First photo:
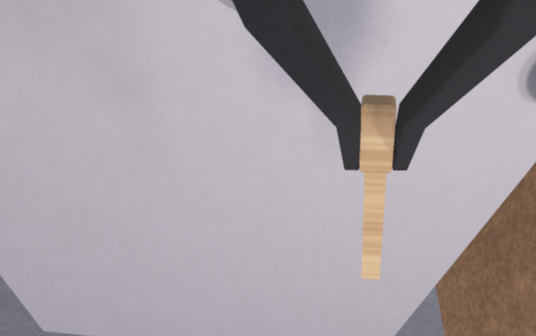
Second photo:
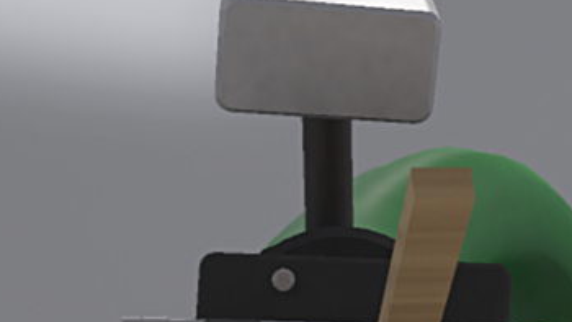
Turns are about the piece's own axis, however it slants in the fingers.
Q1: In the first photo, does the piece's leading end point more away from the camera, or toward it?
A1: away
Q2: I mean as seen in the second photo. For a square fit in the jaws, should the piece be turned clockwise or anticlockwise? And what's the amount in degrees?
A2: clockwise, 4 degrees
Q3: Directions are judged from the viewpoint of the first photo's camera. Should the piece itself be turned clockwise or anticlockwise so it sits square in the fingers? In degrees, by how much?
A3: anticlockwise, 4 degrees
